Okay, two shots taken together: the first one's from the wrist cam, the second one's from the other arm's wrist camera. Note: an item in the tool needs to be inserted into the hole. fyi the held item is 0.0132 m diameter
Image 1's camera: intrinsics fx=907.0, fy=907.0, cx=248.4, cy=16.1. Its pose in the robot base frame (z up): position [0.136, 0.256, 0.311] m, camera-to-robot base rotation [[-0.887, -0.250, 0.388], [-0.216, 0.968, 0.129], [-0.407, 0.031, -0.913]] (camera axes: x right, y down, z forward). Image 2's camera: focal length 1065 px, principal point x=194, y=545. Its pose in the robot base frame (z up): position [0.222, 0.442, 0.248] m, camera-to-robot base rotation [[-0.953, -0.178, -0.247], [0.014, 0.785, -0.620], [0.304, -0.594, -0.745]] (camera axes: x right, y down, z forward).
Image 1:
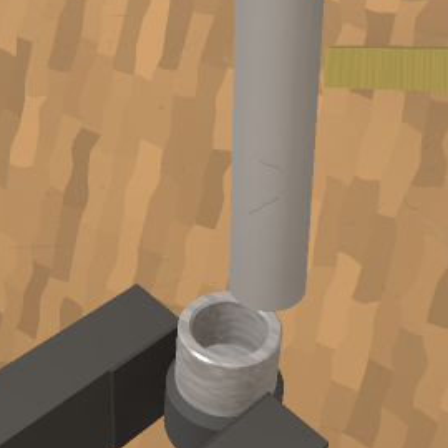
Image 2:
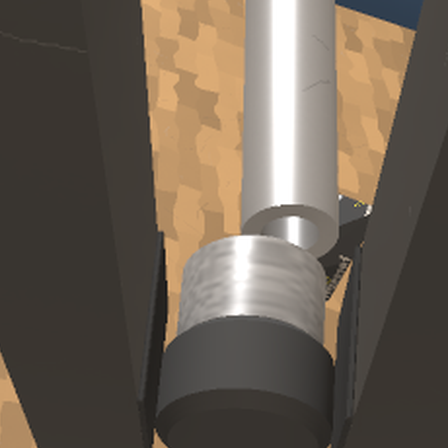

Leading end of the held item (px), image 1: x=267, y=285
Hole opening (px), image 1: x=230, y=325
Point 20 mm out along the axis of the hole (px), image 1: x=239, y=233
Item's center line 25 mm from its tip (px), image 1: x=272, y=160
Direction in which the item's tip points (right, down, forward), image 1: [-0.03, 0.92, 0.39]
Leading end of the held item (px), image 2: x=289, y=235
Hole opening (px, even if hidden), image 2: x=254, y=278
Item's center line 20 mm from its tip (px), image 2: x=290, y=116
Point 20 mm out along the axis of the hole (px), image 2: x=263, y=155
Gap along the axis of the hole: 9.9 mm
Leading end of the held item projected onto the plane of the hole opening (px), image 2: x=286, y=297
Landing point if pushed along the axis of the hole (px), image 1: x=262, y=329

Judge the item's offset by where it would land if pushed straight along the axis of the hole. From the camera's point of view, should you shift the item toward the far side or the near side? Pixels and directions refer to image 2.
The near side

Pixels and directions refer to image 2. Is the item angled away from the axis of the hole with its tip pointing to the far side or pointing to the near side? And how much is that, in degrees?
2 degrees to the far side

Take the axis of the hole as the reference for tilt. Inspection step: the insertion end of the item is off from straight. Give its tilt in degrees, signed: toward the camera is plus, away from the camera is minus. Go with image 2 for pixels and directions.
-2°

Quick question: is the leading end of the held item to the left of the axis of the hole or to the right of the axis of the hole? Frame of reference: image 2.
Right

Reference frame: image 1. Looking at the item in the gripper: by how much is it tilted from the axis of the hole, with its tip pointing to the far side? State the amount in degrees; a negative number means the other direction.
0
